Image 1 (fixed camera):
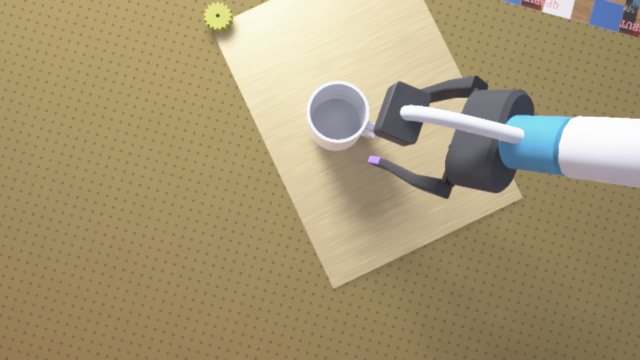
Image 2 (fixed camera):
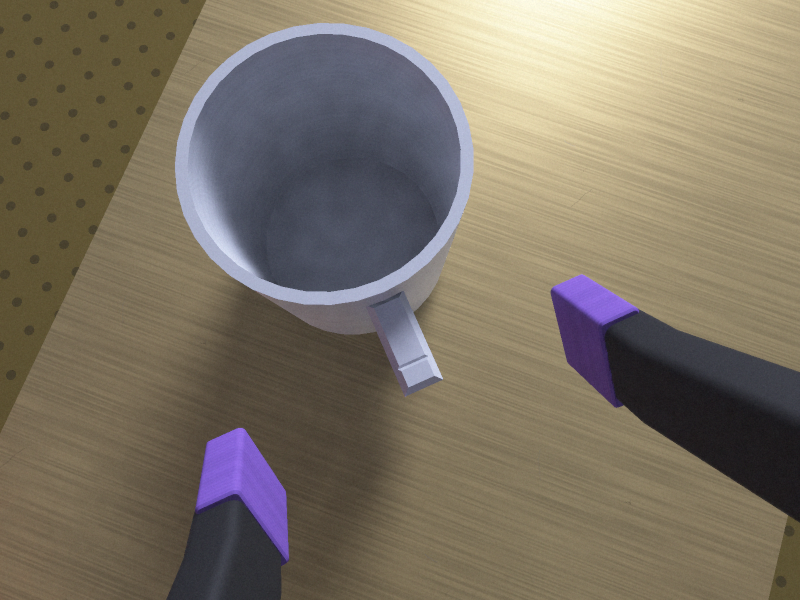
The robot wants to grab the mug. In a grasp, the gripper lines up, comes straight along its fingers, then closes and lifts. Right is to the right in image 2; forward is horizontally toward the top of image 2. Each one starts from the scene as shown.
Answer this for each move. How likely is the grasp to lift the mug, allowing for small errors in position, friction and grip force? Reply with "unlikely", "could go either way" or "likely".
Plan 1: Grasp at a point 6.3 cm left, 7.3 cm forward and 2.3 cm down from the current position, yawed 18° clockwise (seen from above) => likely
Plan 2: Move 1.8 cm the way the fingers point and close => unlikely
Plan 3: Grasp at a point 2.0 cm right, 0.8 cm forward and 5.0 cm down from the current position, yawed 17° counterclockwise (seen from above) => could go either way
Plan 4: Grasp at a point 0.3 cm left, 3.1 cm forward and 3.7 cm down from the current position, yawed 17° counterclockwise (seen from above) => likely
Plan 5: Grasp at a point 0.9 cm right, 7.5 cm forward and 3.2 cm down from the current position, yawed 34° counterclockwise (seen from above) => unlikely
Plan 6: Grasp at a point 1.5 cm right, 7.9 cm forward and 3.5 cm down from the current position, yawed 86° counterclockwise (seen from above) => unlikely
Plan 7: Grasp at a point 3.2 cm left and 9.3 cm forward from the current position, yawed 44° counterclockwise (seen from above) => unlikely
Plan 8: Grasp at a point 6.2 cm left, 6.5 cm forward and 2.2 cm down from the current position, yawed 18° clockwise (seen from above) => likely
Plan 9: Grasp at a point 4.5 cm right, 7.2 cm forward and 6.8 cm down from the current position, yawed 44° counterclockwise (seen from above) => unlikely
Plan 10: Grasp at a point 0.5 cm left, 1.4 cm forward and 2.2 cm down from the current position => likely
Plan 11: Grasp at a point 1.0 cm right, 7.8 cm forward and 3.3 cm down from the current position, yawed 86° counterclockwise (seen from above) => unlikely
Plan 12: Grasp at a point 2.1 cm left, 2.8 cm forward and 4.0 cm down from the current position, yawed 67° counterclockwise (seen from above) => unlikely
